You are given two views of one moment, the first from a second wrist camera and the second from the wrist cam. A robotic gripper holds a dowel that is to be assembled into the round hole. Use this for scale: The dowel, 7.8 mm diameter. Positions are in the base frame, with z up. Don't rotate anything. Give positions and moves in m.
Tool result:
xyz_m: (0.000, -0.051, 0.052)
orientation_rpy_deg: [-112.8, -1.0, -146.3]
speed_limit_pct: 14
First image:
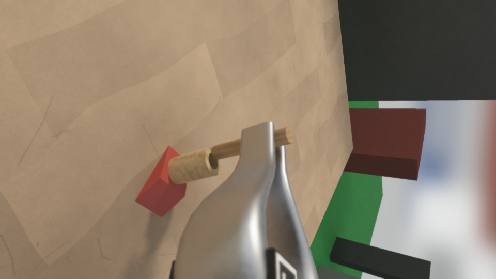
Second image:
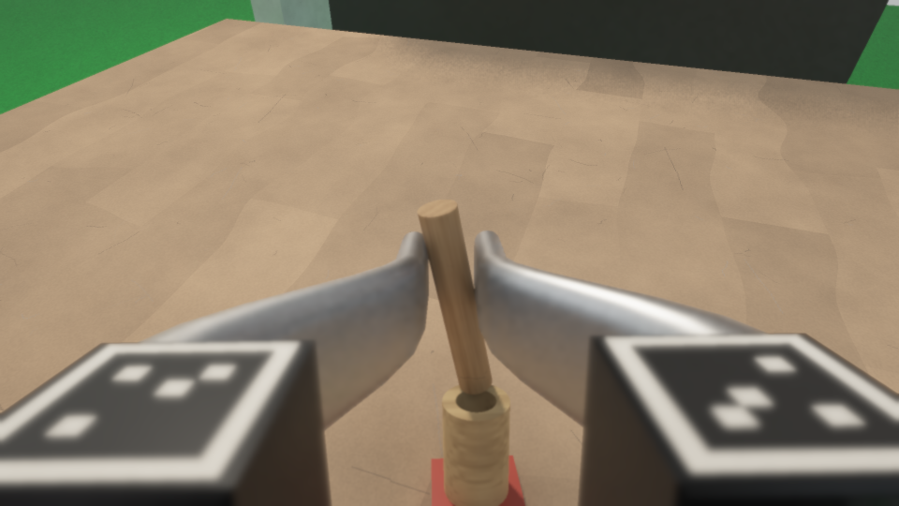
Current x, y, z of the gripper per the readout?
(0.000, -0.051, 0.052)
